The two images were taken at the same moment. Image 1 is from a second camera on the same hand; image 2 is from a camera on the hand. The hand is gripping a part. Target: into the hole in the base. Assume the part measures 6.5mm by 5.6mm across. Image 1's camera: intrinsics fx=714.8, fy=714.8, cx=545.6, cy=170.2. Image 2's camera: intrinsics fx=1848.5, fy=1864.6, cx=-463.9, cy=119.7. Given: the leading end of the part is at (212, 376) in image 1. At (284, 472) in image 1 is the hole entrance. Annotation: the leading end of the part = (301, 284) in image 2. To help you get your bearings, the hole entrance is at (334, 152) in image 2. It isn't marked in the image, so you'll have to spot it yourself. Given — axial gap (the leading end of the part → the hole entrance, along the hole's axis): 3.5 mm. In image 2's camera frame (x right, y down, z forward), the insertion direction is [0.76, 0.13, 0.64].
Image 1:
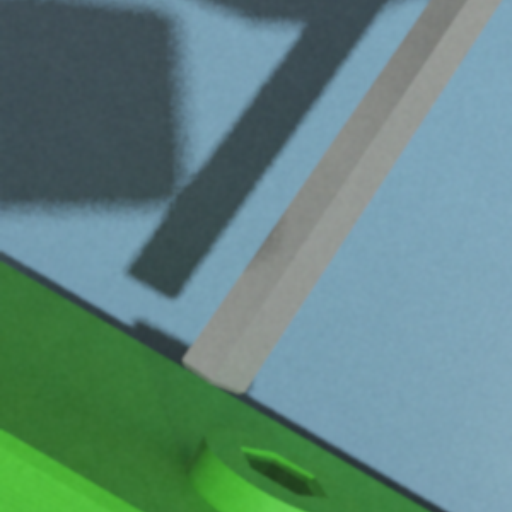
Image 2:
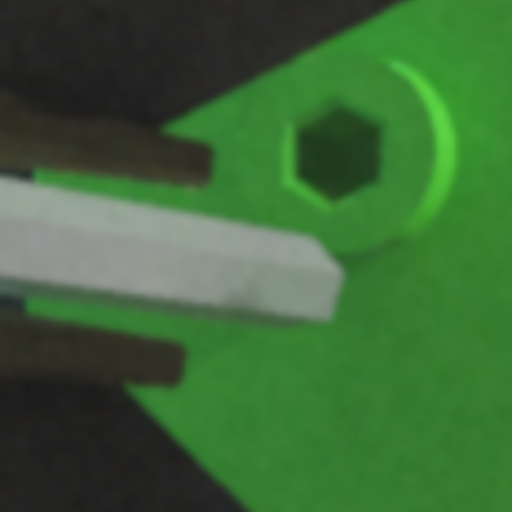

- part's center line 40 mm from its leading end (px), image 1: (460, 8)
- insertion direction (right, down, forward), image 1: [-0.49, 0.84, -0.25]
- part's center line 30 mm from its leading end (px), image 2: (41, 242)
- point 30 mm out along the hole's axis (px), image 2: (90, 92)
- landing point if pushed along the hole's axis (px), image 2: (326, 288)
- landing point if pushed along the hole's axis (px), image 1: (187, 415)
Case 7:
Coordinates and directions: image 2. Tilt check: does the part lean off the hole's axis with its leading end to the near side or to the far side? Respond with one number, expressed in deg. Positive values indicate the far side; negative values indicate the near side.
-1
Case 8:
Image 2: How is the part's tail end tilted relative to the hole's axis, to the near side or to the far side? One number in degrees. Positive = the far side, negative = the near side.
1
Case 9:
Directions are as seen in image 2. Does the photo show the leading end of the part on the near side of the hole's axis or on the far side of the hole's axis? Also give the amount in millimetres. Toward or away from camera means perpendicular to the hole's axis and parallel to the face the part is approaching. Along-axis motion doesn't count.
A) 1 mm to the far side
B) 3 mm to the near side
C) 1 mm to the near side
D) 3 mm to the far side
C
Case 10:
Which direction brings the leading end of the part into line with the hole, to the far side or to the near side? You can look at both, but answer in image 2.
far side
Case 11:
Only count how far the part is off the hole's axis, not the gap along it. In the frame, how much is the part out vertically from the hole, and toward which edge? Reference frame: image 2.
9 mm, toward the bottom edge
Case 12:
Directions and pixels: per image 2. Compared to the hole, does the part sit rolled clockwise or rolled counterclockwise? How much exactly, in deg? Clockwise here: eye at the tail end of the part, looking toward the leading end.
clockwise, 15 degrees
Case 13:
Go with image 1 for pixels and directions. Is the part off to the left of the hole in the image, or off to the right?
It's off to the left.
